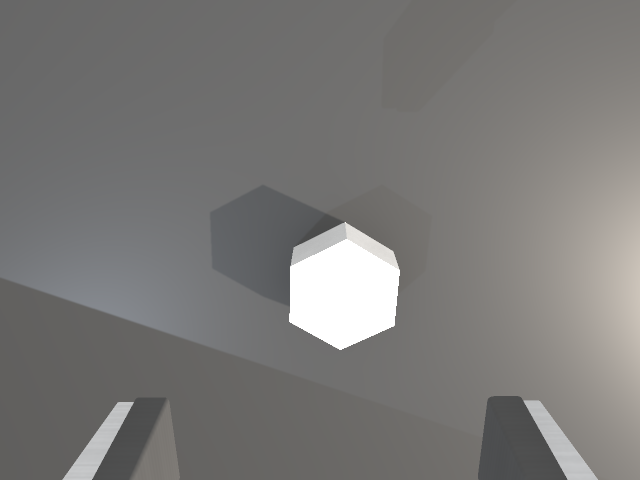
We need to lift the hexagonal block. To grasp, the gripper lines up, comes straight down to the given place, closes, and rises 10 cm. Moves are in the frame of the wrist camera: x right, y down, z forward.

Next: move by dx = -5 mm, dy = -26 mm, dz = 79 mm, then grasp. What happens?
It's held firmly, and lifts cleanly.

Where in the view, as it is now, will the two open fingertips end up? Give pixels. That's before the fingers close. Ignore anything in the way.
[220, 289] and [400, 288]

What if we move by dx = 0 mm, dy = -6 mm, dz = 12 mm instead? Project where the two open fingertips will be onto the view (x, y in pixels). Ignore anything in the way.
[189, 396] and [466, 395]

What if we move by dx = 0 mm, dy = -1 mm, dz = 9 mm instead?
[185, 421] and [470, 420]

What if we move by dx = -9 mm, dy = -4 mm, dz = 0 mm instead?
[132, 422] and [439, 421]

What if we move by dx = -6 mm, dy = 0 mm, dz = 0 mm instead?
[149, 438] and [456, 438]

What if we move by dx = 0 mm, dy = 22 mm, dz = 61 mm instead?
[226, 434] and [424, 433]

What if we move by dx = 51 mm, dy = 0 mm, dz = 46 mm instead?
[379, 381] and [598, 380]
